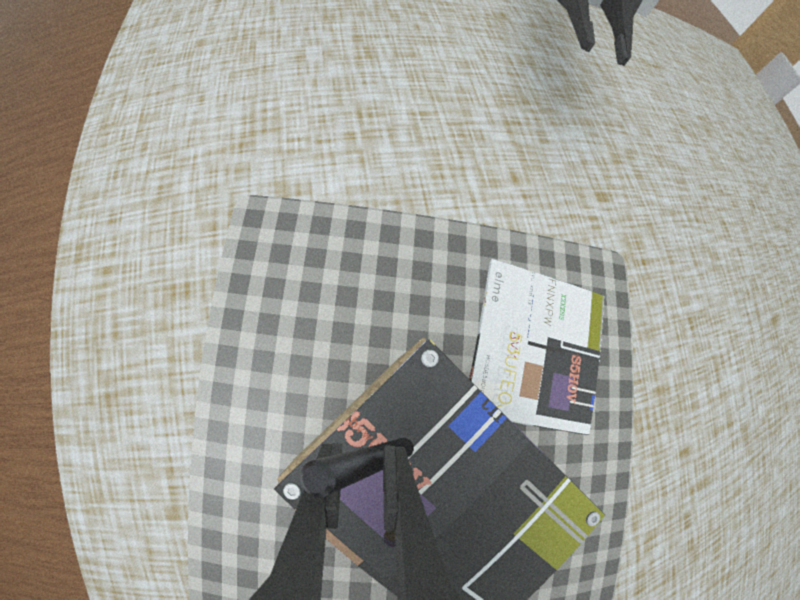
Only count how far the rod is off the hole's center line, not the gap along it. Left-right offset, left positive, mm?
-11.8 mm
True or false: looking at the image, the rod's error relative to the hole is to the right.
True
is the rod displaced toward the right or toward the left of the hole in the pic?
toward the right
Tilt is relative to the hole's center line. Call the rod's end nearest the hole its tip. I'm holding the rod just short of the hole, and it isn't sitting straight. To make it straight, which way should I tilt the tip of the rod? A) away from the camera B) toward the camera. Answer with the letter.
B
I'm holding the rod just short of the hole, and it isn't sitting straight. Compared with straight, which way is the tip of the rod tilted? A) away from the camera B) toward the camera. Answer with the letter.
A
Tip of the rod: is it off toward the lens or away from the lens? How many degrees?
Away from the lens, 9.2°
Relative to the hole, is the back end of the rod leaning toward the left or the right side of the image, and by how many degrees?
Toward the left side, 17.7 degrees
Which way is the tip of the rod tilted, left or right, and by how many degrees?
Right, 17.7 degrees
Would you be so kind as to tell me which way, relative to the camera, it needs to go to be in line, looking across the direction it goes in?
Away from the camera
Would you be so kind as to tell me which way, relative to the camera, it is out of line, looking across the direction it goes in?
Toward the camera
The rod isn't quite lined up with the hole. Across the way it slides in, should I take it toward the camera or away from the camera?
away
